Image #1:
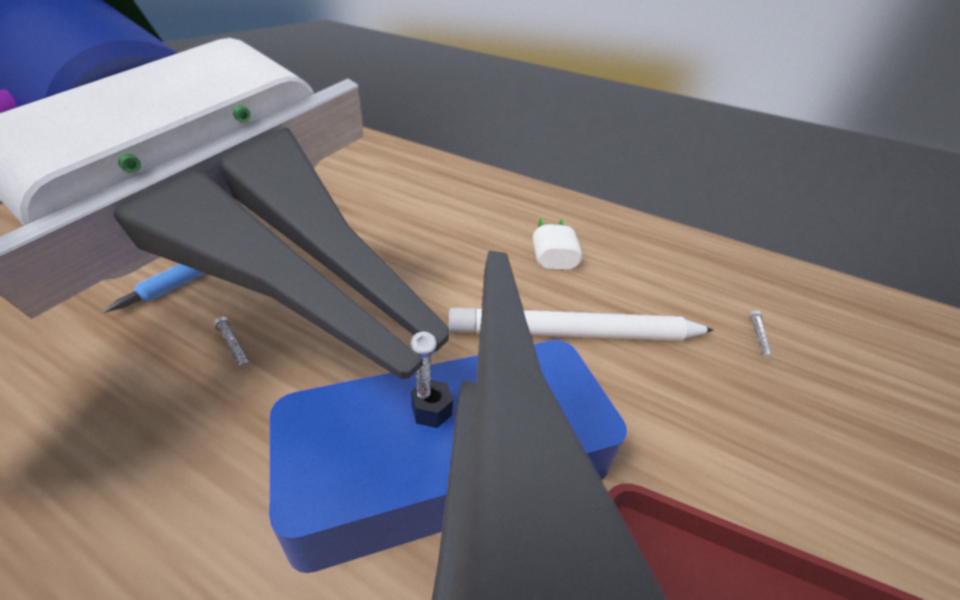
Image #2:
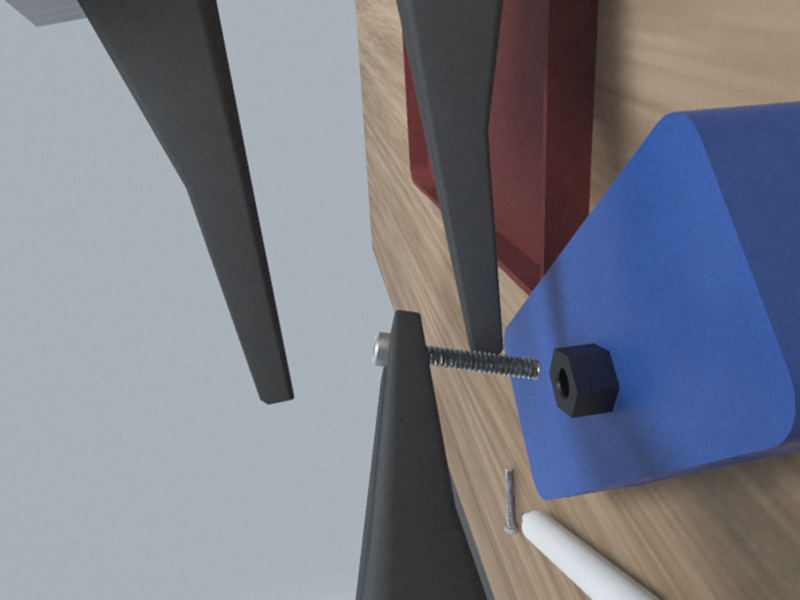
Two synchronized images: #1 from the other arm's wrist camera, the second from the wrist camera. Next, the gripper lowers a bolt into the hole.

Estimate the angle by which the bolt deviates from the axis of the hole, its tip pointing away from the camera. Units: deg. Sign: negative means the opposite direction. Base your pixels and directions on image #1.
+15

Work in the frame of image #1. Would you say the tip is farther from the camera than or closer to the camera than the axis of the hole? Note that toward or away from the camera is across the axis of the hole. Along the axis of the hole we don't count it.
Closer

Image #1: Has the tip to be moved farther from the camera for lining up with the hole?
Yes
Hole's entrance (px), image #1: (432, 395)
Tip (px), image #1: (423, 392)
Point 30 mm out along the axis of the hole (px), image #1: (433, 325)
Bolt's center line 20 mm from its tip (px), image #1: (423, 361)
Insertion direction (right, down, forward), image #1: [-0.08, 0.76, 0.64]
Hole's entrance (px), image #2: (562, 382)
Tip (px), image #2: (537, 369)
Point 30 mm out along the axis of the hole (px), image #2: (407, 404)
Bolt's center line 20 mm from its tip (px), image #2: (431, 355)
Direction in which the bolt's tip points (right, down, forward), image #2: [0.99, 0.14, 0.10]
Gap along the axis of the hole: 5.4 mm
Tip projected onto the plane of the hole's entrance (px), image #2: (564, 365)
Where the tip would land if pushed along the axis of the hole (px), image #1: (423, 403)

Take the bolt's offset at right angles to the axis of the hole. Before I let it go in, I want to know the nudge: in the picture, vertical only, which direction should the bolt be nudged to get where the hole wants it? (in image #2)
Down

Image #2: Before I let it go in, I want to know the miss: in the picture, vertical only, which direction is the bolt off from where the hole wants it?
Up
